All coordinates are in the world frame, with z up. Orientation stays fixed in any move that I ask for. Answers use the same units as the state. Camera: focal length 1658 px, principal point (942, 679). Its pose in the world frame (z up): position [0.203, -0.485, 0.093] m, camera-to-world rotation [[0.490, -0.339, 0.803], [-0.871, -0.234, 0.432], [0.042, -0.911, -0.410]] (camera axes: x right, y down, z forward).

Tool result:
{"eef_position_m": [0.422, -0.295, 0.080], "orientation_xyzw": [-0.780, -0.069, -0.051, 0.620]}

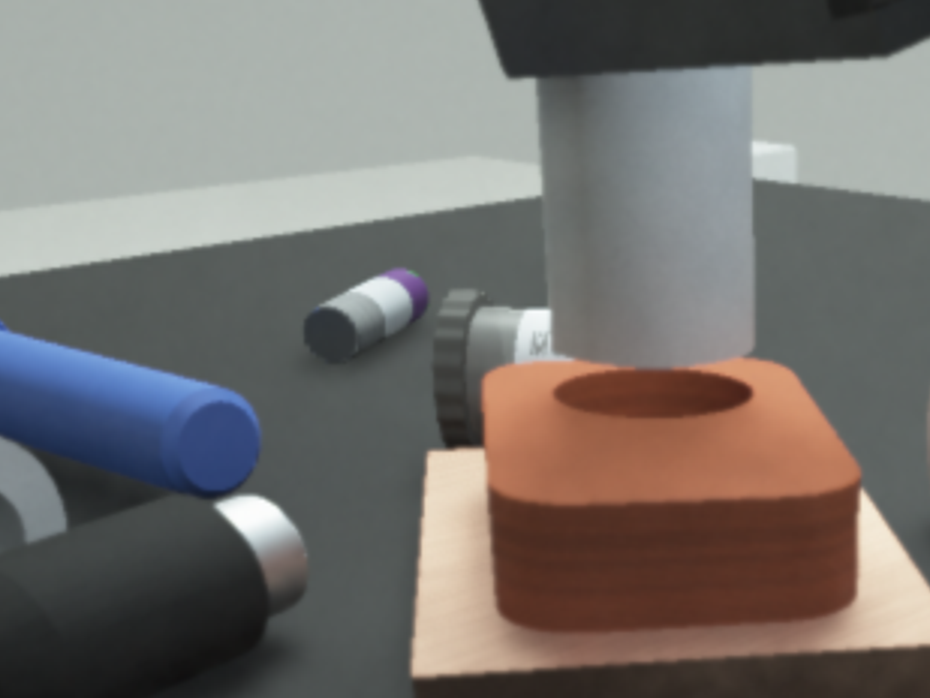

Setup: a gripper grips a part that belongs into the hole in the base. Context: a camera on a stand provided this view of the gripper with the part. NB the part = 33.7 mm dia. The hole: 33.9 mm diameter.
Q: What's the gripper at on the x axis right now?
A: 0.422
